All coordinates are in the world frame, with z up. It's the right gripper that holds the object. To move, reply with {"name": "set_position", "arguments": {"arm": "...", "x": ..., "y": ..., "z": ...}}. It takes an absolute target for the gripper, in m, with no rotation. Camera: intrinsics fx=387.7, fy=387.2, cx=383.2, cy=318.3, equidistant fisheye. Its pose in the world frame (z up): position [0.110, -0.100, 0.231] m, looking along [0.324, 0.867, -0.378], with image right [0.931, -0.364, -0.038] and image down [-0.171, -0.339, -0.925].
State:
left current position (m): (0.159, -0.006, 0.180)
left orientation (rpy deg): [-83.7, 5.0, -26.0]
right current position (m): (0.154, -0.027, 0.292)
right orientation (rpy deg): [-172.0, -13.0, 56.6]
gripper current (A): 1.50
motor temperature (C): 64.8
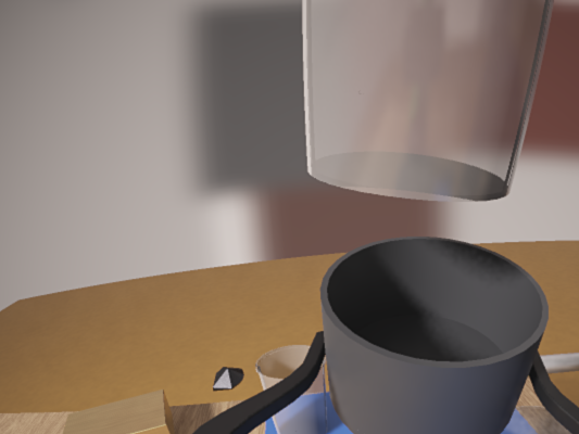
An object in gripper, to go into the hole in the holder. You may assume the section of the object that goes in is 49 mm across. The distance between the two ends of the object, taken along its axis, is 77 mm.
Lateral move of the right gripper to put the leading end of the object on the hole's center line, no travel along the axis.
{"name": "set_position", "arguments": {"arm": "right", "x": 0.159, "y": -0.037, "z": 0.289}}
